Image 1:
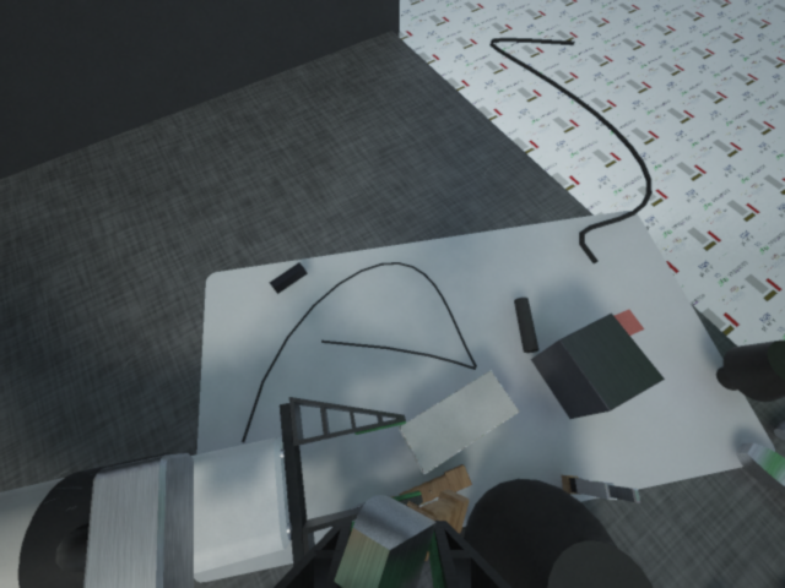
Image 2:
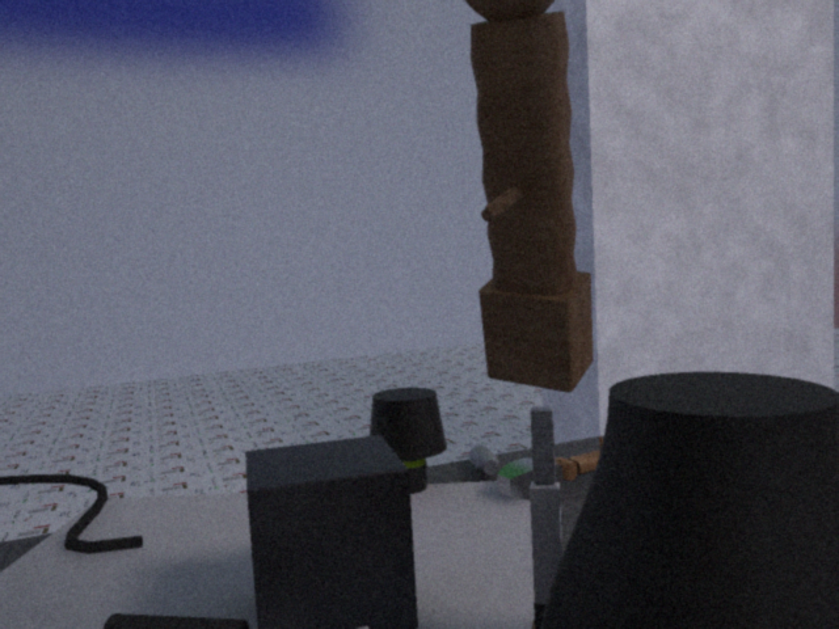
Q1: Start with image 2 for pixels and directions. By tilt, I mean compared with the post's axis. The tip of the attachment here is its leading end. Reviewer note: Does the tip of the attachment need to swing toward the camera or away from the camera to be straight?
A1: The tip needs to swing 20° toward the camera.

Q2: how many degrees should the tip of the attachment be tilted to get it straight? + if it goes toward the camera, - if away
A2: +20°

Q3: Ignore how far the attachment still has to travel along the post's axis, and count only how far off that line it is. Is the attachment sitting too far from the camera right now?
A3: No

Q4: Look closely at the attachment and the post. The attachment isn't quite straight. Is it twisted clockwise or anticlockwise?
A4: clockwise

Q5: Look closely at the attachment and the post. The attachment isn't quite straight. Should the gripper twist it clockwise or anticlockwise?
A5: anticlockwise

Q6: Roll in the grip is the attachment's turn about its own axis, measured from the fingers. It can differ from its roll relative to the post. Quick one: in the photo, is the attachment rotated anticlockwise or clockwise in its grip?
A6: It's rotated clockwise in its grip.

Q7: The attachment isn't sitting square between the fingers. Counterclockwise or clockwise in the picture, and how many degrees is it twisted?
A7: Clockwise, 22°

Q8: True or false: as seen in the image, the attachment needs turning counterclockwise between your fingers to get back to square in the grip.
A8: True
